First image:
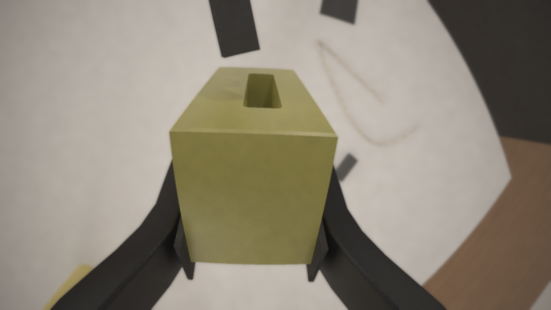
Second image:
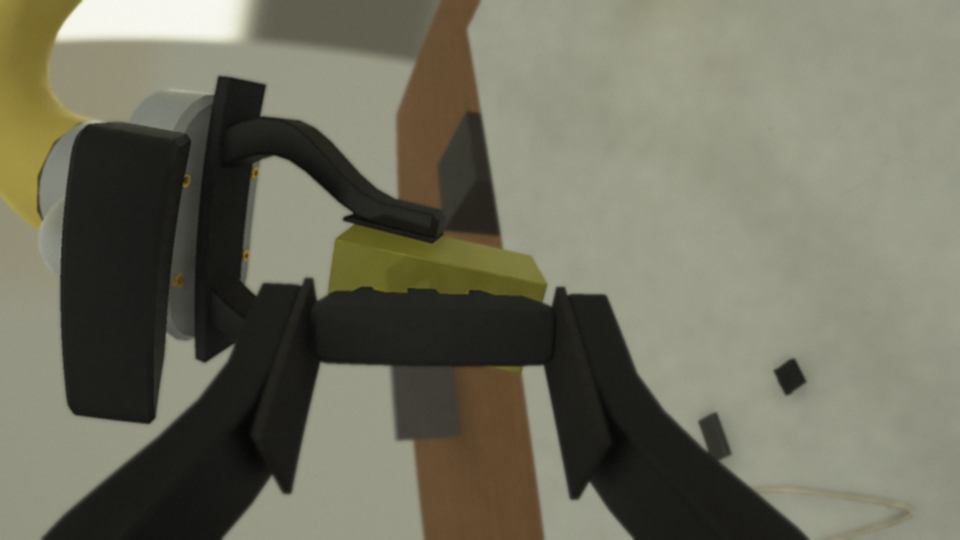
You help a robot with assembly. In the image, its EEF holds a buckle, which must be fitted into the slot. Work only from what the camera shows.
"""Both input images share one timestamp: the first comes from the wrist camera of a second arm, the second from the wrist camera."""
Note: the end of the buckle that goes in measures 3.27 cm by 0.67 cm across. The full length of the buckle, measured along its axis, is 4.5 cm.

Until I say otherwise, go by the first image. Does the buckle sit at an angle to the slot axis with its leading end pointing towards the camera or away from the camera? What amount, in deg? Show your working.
If it were straight, the buckle would be seen about 83° from end-on
It's seen about 89° from end-on
Its back end leans 89 - 83 = 6° away from the camera, so its leading end points towards the camera
=> towards, 6 degrees
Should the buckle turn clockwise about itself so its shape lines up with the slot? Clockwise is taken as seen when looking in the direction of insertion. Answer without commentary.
yes
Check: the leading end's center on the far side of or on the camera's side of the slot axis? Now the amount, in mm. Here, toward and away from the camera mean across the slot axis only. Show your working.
The first image: leading end at x=236, y=54, slot at x=261, y=86
The second image: leading end at x=420, y=302, slot at x=429, y=315
Let g be the gap along the axis, d the offset away from the first image's camera, and s the offset to the right in the first image
s ≈ -6.3 mm
In the first image it looks 7.3 mm out along the axis: 0.97 g + 0.24 d + 0.01 s = 7.3
In the second image it looks -2.7 mm across the axis (right is positive): 1.0 d + 0.01 s = -2.7
Solving: g = 8.2 mm, d = -2.6 mm
=> camera's side, 2.6 mm
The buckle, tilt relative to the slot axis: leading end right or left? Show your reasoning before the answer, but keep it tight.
Leading end at x=236, y=54
10 mm back along its center line: x=227, y=13
If it were straight, that would be at x=238, y=11
The difference has a component of 11.4 px left
At about 4.46 px/mm, that's 11.4 / 4.46 = 2.6 mm
Its back end leans asin(2.6 / 10) = 15° that way, so its leading end points right
=> right
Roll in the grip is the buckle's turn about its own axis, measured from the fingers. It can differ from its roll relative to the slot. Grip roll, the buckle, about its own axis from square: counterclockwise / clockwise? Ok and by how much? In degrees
0 degrees
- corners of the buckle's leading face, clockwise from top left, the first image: x=221, y=57, x=244, y=52, x=261, y=49, x=224, y=58
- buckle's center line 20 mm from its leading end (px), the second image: x=425, y=312
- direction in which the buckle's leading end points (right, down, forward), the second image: [-0.18, -0.04, 0.98]
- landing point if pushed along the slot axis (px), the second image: x=423, y=291
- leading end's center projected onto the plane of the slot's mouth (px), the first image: x=235, y=88
